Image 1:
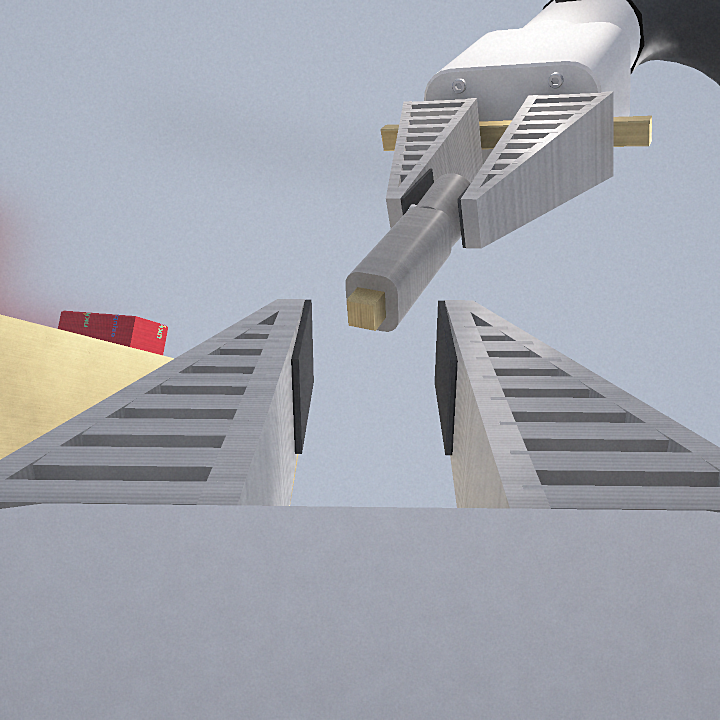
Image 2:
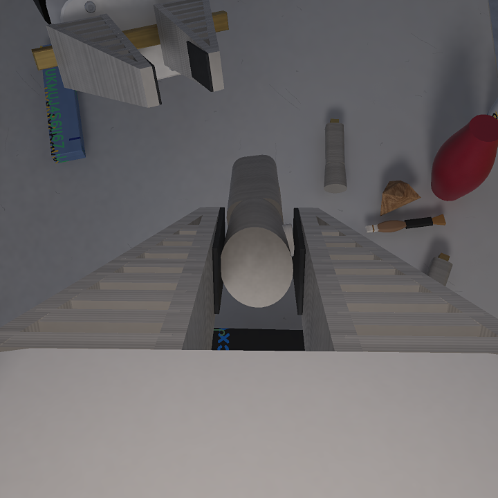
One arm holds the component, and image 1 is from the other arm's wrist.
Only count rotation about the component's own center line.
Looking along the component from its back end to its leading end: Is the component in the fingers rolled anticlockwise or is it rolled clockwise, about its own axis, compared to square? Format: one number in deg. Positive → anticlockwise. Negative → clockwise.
7
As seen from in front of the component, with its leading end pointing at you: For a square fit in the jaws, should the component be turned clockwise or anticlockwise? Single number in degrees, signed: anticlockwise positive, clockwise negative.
7
